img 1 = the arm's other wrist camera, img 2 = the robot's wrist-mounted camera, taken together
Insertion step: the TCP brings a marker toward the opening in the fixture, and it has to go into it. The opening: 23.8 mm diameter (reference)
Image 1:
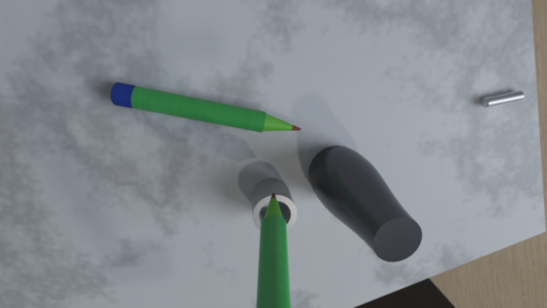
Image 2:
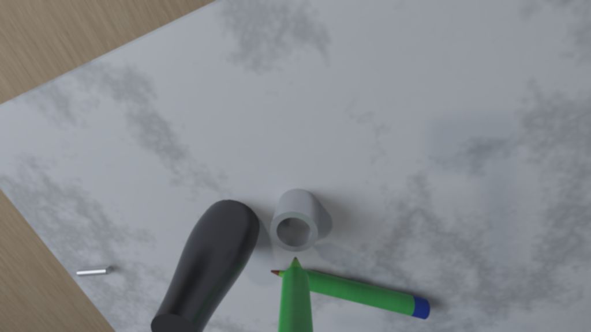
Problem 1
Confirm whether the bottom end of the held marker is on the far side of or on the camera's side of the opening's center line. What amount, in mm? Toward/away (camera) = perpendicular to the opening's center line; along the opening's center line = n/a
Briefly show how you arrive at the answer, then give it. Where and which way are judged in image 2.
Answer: Image 2: leading end at (295, 257), opening at (293, 232)
Image 1: leading end at (273, 193), opening at (275, 215)
Let g be the gap along the axis, d the offset away from image 2's camera, and s the offset to the right in image 2
s ≈ 4.1 mm
In image 2 it looks 16.7 mm out along the axis: 0.59 g + 0.81 d - 0.01 s = 16.7
In image 1 it looks -15.0 mm out along the axis: 0.5 g - 0.81 d - 0.29 s = -15.0
Solving: g = 2.7 mm, d = 18.7 mm
Answer: far side, 18.7 mm
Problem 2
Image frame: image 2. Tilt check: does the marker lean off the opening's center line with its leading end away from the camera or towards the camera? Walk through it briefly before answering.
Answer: If it were straight, the marker would be seen about 41° from end-on
It's seen about 25° from end-on
Its tail end leans 41 - 25 = 16° towards the camera, so its leading end points away from the camera
Answer: away
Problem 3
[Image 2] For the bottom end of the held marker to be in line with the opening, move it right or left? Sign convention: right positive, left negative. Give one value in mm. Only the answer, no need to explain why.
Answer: -4.1
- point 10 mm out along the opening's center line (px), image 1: (276, 222)
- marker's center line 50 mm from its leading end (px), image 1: (273, 253)
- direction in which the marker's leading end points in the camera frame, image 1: [0.00, -0.54, 0.84]
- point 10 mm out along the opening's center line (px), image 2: (292, 241)
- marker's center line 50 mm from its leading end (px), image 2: (295, 299)
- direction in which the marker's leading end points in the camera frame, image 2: [0.00, -0.13, 0.99]
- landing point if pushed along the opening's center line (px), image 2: (295, 255)
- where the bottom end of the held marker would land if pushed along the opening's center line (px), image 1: (273, 191)
